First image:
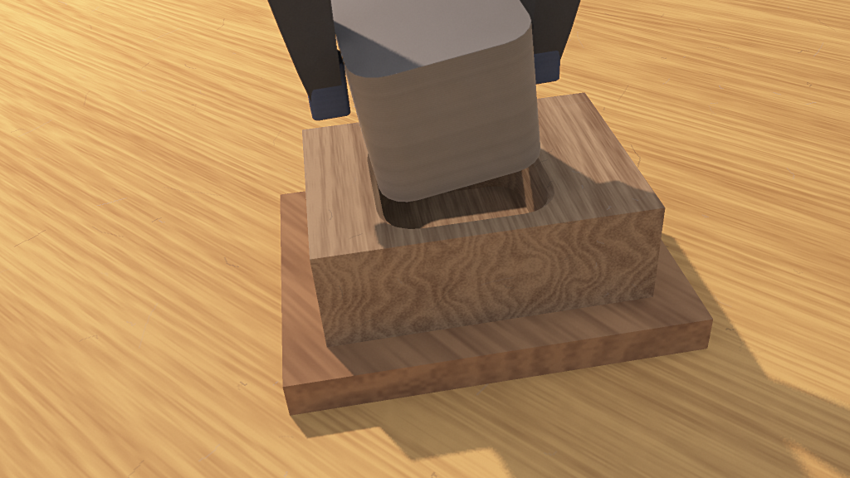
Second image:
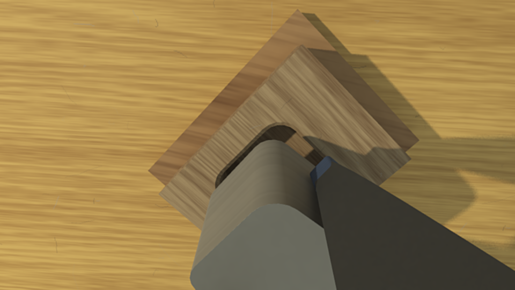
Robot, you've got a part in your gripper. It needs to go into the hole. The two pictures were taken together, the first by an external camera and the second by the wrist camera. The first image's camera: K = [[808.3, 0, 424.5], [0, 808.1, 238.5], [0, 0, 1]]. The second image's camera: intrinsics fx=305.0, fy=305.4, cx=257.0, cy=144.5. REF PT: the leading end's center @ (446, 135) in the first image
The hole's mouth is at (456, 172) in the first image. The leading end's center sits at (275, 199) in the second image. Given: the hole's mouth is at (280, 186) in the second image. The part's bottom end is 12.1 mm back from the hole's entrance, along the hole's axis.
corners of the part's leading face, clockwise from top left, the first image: (355, 111), (499, 71), (549, 162), (385, 209)
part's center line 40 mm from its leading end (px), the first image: (424, 12)
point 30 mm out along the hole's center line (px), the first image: (451, 79)
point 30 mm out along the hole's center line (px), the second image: (282, 219)
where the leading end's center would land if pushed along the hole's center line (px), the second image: (275, 188)
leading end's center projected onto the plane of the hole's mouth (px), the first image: (448, 171)
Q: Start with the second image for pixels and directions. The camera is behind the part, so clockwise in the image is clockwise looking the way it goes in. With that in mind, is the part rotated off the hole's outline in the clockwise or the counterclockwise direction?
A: It's rotated off in the counterclockwise direction.
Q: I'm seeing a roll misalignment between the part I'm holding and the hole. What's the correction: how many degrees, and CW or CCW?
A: 3.9° CW
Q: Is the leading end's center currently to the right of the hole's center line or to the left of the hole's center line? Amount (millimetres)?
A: left, 2.5 mm
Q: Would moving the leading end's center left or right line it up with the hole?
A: right
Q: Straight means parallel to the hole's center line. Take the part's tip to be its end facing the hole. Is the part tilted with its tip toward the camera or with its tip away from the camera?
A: It's tilted 10.7° with its tip toward the camera.
